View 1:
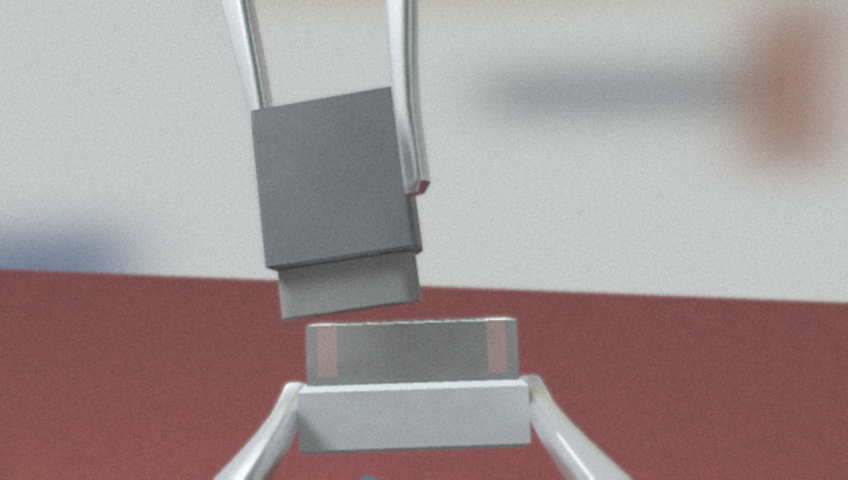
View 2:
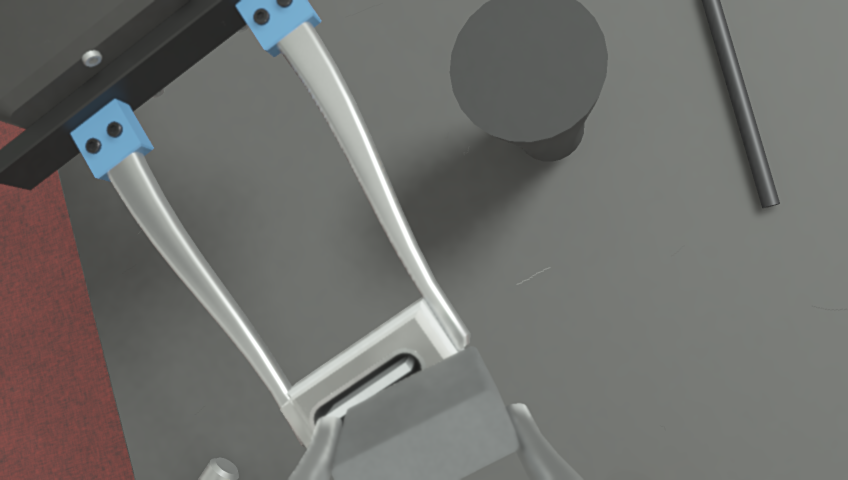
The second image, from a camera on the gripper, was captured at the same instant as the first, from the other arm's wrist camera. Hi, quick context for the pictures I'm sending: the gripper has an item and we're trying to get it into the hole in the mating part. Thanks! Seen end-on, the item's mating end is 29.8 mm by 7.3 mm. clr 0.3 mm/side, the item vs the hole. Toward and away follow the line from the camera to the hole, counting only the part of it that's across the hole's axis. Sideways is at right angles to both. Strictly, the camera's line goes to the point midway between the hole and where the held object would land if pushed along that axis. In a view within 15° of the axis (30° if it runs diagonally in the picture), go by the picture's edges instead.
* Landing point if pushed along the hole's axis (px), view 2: [422, 384]
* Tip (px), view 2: [420, 387]
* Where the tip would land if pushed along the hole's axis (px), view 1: [352, 322]
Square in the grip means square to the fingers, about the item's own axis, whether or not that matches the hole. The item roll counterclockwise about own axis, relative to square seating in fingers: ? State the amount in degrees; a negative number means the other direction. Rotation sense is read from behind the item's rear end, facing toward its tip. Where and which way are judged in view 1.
24
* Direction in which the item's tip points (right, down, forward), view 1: [0.13, 0.98, -0.16]
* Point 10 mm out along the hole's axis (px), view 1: [409, 272]
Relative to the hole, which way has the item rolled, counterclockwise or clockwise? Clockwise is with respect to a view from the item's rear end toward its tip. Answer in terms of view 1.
Clockwise
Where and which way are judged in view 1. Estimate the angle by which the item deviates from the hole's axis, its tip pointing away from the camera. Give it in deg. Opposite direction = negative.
-5
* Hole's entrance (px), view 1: [411, 321]
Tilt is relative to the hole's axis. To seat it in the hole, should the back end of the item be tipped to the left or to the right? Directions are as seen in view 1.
right
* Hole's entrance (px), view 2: [367, 394]
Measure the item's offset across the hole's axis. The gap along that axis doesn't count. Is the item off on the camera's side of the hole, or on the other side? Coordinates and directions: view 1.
the other side
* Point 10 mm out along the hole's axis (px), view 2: [359, 406]
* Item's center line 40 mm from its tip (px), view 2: [424, 448]
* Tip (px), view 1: [352, 310]
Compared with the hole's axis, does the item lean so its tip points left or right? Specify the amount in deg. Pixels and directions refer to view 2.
Left, 7 deg
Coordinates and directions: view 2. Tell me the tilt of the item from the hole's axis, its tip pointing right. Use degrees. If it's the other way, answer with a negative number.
-7
